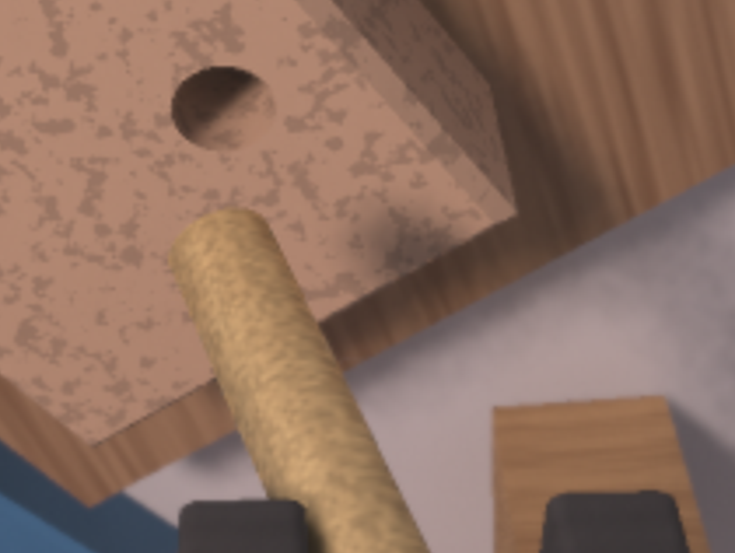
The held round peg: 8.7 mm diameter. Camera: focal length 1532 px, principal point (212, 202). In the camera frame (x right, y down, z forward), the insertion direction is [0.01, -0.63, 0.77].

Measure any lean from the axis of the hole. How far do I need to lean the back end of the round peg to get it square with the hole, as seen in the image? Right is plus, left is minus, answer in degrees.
-20°
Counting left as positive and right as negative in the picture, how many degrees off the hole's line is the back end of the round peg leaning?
-20°
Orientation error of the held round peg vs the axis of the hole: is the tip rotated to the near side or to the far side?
near side
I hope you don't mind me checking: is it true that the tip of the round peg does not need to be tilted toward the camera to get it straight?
Yes
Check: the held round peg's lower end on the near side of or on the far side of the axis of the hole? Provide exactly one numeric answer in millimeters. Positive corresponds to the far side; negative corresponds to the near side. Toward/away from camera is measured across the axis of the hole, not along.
0.0
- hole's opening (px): (223, 109)
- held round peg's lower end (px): (219, 246)
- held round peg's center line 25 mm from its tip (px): (335, 499)
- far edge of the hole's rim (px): (222, 151)
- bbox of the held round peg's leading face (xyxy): [168, 208, 270, 283]
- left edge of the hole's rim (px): (170, 109)
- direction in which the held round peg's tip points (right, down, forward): [-0.32, -0.69, 0.65]
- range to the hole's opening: 13.9 cm
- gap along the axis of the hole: 18.9 mm
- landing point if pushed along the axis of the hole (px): (222, 109)
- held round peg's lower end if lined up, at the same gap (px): (221, 246)
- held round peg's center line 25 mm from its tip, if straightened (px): (215, 486)
